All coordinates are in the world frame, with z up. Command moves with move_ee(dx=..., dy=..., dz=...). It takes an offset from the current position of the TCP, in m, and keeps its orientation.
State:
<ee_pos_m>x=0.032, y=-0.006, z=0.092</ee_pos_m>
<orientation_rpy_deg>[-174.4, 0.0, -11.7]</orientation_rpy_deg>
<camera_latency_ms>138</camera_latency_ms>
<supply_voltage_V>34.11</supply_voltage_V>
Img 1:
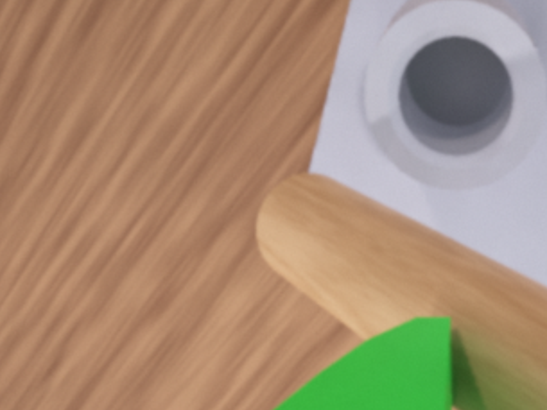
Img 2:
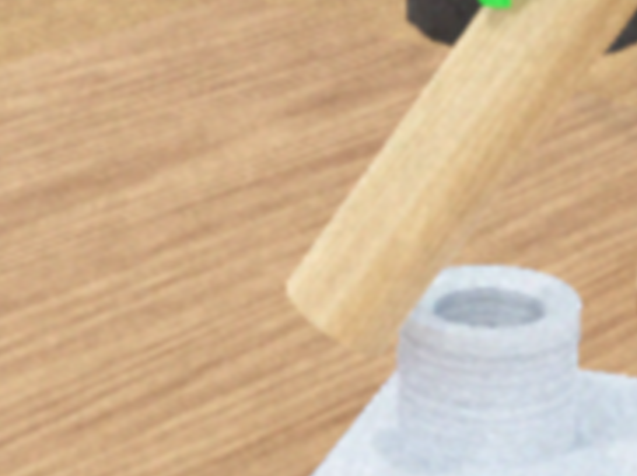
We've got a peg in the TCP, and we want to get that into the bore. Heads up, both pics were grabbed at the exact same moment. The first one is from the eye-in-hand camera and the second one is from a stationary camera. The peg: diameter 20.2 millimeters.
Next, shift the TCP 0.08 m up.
move_ee(dx=0.000, dy=0.000, dz=0.080)

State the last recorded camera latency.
138 ms
